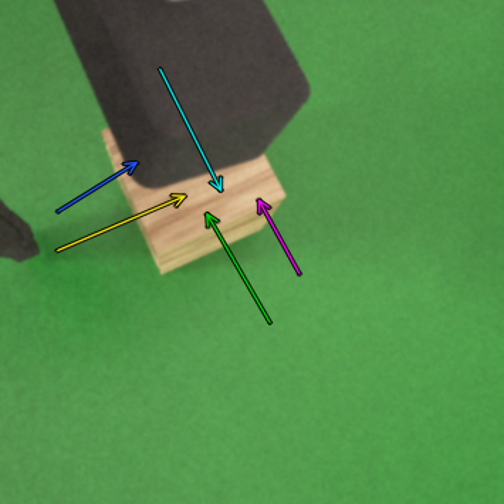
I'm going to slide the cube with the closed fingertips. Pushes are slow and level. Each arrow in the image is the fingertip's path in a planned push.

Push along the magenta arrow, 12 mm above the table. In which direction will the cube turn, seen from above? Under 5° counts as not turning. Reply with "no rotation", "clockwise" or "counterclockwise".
counterclockwise
